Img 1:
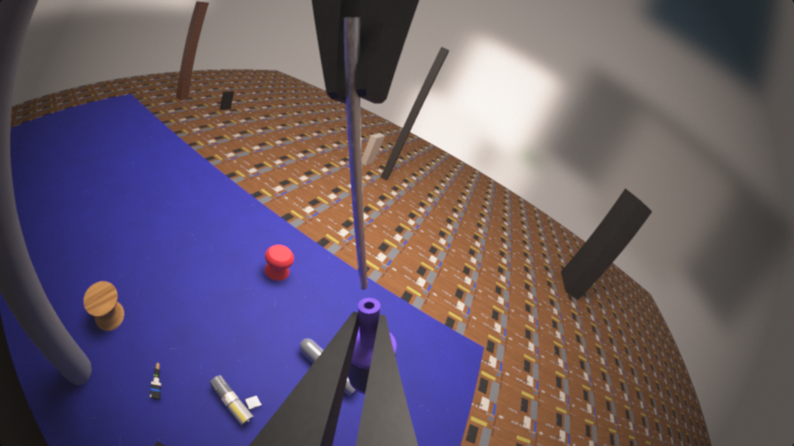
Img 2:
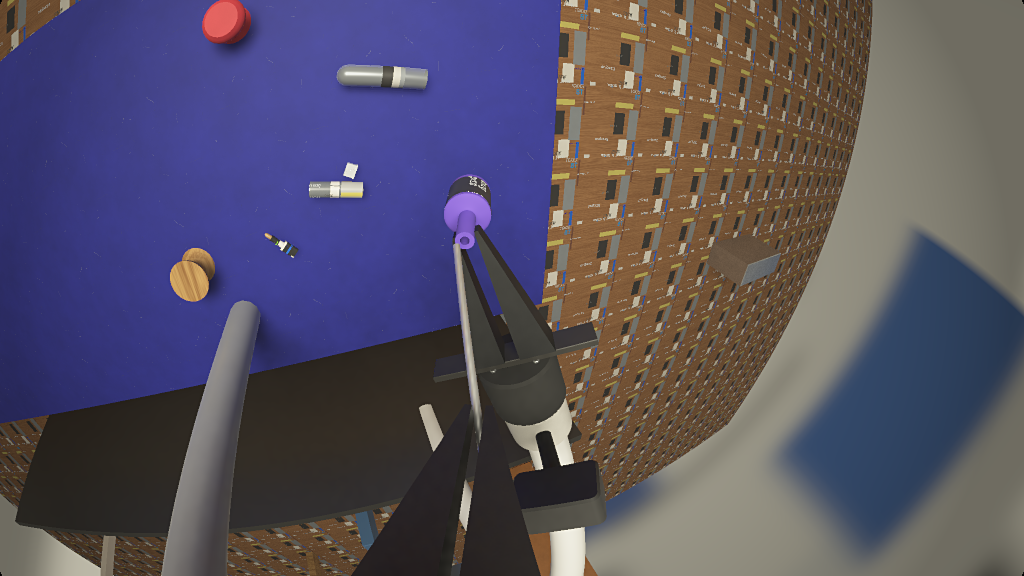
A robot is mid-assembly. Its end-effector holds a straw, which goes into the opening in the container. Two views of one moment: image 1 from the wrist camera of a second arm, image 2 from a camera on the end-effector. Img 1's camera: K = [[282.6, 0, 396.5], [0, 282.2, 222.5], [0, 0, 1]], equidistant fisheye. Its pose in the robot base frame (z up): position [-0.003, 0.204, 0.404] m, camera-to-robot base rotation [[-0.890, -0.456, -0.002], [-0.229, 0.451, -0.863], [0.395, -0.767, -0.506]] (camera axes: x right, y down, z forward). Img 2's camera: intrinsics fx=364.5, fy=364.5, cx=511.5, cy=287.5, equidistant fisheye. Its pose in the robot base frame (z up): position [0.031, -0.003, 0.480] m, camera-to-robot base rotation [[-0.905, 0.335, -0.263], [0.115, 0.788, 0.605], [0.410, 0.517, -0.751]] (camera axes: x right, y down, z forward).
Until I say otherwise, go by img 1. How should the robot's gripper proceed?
Swing the straw's tail end 19° away from the camera, pivoting on its tip. Shift the straw 0.0026 m right and 0.0041 m toward the camera. Then slide it straight in.
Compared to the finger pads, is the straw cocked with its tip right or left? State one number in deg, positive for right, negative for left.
-12
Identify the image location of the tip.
(363, 286)
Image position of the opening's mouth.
(369, 305)
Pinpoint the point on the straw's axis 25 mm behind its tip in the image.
(361, 258)
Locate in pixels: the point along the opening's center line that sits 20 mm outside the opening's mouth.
(368, 276)
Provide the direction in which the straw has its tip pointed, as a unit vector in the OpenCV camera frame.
[-0.05, 0.68, 0.73]
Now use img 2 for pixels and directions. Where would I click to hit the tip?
(456, 245)
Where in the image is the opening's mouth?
(464, 240)
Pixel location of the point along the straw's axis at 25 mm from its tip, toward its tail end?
(460, 280)
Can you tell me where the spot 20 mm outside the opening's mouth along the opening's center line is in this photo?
(463, 258)
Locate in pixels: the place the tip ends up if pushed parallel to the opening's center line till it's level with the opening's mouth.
(457, 237)
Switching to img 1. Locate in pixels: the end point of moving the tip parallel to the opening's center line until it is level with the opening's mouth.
(364, 300)
